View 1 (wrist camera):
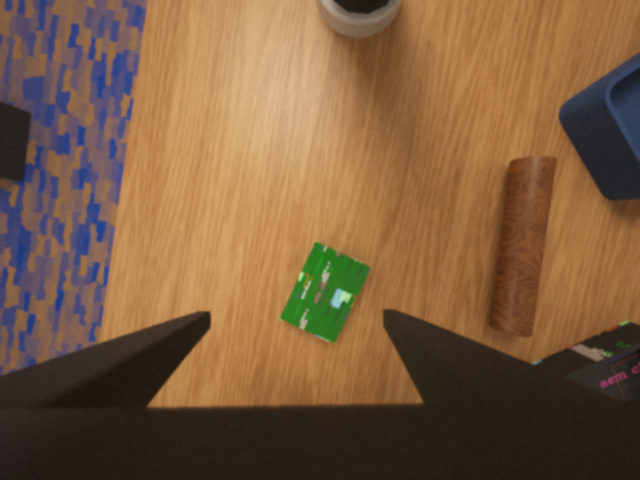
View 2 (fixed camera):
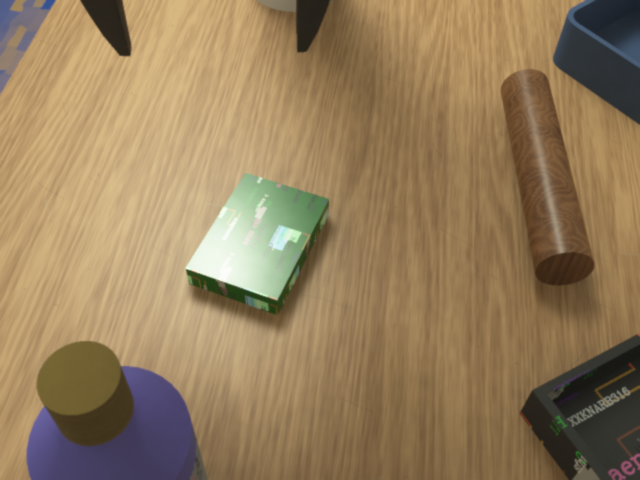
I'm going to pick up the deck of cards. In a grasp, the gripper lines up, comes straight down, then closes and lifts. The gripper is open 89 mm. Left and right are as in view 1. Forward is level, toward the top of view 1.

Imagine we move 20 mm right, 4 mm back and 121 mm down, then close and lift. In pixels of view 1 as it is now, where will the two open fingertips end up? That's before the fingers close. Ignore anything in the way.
[281, 276] and [370, 275]

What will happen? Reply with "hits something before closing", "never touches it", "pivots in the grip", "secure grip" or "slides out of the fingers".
never touches it
